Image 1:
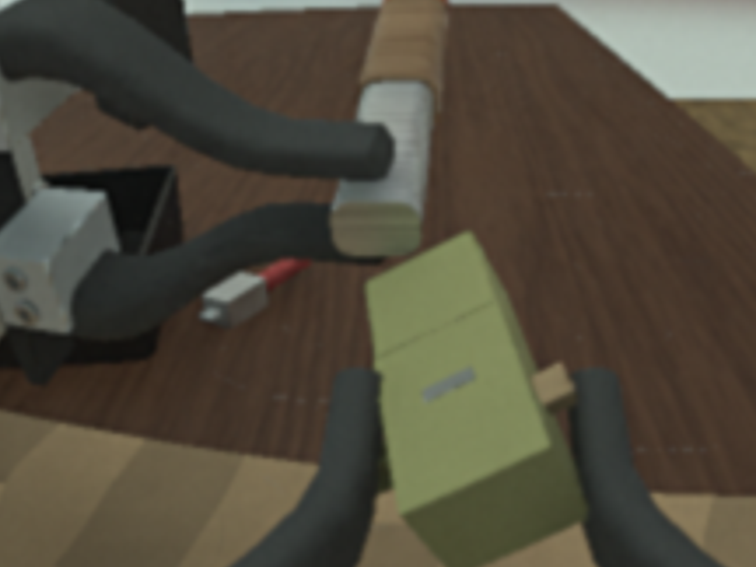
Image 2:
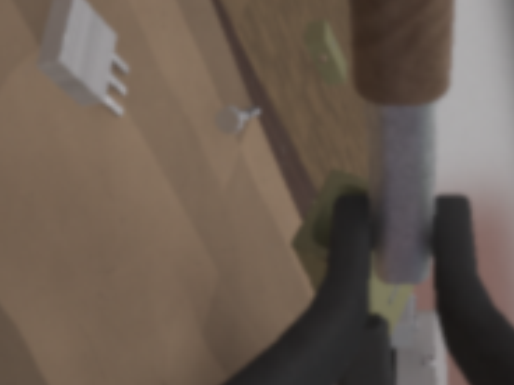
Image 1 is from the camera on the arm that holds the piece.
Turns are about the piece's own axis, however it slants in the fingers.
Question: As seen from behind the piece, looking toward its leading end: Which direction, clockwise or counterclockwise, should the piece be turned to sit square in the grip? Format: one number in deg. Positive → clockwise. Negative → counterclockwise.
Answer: 25
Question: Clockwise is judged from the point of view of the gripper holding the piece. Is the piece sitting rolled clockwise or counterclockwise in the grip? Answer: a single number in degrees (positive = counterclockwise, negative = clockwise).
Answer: 25
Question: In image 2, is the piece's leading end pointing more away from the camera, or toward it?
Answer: toward
